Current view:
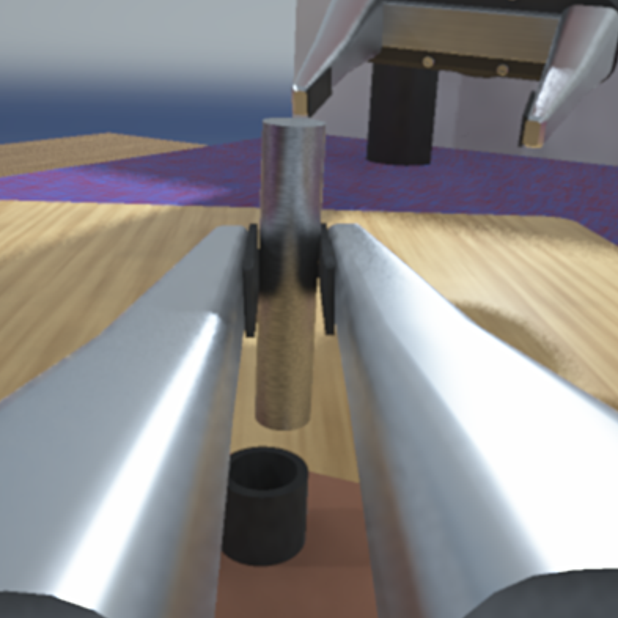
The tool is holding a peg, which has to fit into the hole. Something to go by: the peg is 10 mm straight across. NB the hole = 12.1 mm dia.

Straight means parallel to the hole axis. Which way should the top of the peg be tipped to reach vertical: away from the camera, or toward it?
away

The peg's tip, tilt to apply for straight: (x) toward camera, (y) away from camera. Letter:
x

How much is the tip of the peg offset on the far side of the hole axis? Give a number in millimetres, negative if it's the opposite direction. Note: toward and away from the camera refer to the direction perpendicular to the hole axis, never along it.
4

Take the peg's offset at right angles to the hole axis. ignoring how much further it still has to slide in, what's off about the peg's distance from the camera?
it's too far

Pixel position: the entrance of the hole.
(263, 470)

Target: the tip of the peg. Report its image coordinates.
(282, 416)

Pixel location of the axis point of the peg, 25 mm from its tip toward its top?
(287, 283)

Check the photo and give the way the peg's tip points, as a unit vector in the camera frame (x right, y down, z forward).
[-0.05, 0.95, 0.29]

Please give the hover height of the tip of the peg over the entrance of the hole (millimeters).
8

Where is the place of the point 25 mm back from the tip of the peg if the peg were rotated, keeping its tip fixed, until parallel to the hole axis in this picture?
(287, 281)

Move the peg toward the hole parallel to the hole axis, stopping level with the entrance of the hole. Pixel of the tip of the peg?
(281, 456)
